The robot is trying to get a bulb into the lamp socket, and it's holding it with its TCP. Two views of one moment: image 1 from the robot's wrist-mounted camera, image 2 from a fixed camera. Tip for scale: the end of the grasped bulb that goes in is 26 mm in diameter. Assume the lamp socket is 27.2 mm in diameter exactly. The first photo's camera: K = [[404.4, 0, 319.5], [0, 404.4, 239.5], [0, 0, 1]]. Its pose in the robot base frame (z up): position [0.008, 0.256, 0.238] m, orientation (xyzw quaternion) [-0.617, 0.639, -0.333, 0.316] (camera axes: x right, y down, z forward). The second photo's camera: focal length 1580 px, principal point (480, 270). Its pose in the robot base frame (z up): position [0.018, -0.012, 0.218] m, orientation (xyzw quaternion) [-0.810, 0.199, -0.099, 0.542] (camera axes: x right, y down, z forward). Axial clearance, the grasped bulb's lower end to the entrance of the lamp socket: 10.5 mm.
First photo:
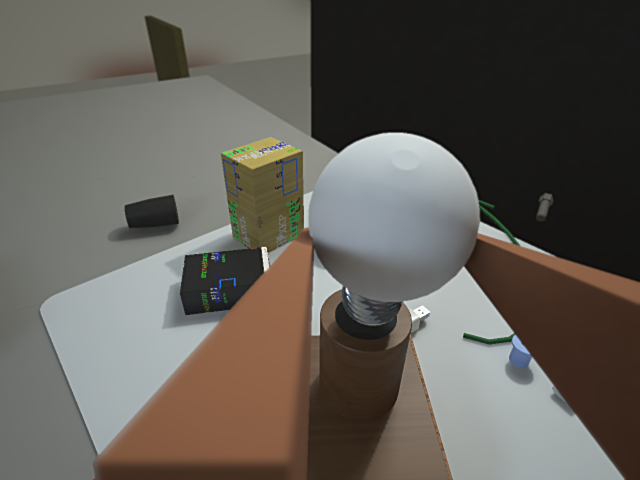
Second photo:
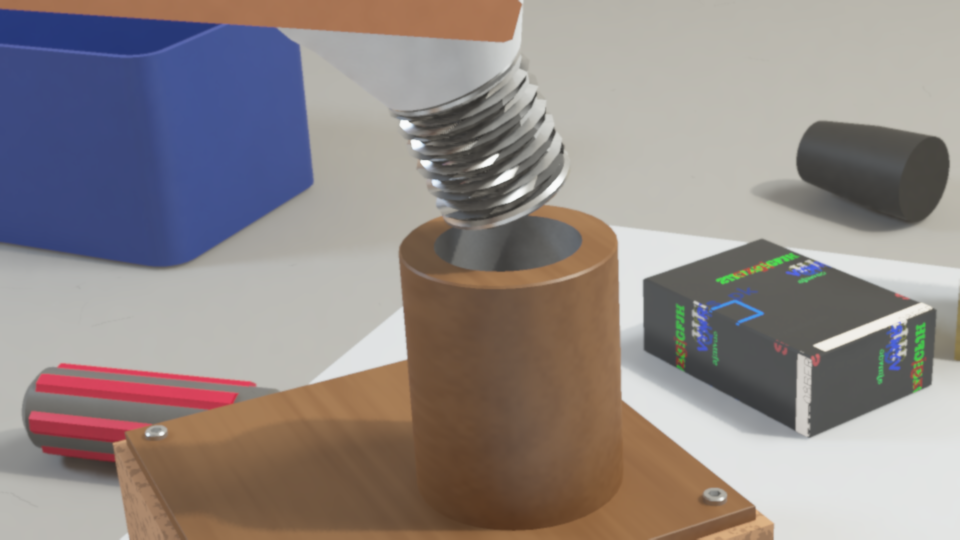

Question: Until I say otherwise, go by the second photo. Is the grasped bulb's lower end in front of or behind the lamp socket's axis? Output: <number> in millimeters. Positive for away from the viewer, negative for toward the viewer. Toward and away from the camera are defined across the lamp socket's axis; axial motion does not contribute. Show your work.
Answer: The second photo: lower end at (507, 191), lamp socket at (507, 242)
The first photo: lower end at (371, 298), lamp socket at (365, 315)
Let g be the gap along the axis, d the offset away from the second photo's camera, and s the offset to the right in the second photo
s ≈ 0.4 mm
In the second photo it looks 9.2 mm out along the axis: 0.93 g + 0.38 d = 9.2
In the first photo it looks 1.6 mm across the axis (right is positive): -0.97 d + 0.23 s = 1.6
Solving: g = 10.5 mm, d = -1.6 mm
So: -1.6
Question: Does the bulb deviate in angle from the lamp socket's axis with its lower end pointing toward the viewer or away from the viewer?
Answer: away
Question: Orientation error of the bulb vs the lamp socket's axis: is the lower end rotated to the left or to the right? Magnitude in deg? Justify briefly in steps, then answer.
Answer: Lower end at (507, 191)
30 mm back along its center line: (441, 48)
If it were straight, that would be at (498, 27)
The difference has a component of 58.6 px to the left
At about 5.85 px/mm, that's 58.6 / 5.85 = 10.0 mm
Its rear end leans asin(10.0 / 30) = 19° that way, so its lower end points to the right
So: 19 deg right
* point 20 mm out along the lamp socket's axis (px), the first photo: (369, 281)
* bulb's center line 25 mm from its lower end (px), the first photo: (378, 269)
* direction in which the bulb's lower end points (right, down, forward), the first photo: [0.00, 0.55, 0.83]
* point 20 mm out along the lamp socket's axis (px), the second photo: (502, 138)
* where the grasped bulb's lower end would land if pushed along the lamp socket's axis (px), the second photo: (510, 245)
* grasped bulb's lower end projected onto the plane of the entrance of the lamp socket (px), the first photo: (369, 316)
